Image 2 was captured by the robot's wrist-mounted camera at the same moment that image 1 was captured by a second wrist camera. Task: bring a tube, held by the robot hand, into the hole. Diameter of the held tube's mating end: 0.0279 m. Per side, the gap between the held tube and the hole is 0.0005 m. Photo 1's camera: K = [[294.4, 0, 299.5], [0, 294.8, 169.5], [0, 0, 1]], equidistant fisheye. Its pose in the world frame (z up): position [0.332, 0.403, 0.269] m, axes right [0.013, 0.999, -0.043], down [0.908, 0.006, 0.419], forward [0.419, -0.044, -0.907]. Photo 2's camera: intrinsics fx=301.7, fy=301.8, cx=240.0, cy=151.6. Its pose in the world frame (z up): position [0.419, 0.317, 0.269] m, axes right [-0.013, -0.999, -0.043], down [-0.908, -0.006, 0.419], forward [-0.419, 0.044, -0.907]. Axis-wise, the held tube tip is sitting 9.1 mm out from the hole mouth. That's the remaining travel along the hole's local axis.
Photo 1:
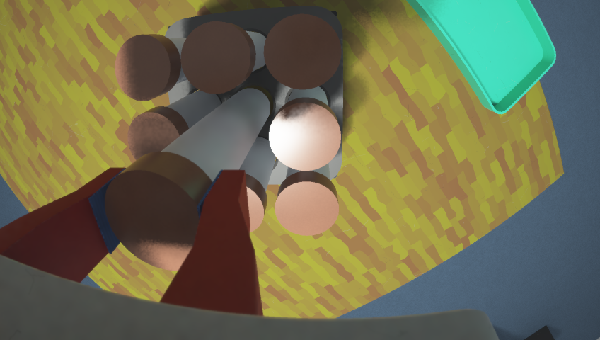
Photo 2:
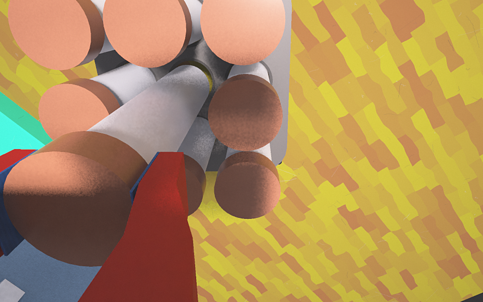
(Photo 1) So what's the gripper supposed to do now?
It's lined up and straight, so guide it straight in.
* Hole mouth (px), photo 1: (253, 105)
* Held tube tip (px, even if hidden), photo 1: (250, 107)
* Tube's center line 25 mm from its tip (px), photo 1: (242, 116)
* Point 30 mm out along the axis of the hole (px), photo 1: (244, 115)
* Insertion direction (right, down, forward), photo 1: [0.04, -0.42, 0.91]
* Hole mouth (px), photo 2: (191, 82)
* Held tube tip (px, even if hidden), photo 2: (188, 86)
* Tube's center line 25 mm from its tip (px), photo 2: (180, 95)
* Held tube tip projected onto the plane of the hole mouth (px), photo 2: (191, 83)
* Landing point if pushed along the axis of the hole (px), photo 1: (253, 104)
